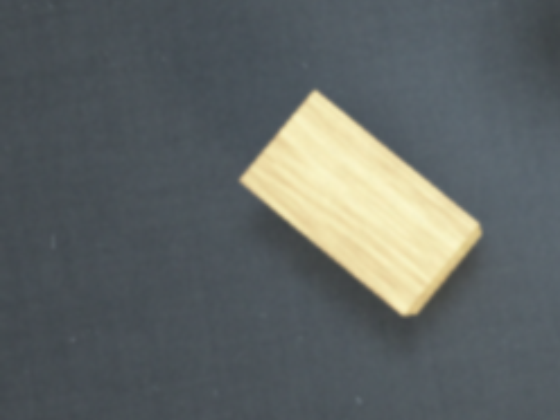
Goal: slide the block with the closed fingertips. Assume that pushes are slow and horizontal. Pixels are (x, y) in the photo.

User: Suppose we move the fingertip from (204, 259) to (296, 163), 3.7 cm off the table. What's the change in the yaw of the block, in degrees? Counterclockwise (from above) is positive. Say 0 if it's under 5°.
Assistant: -32
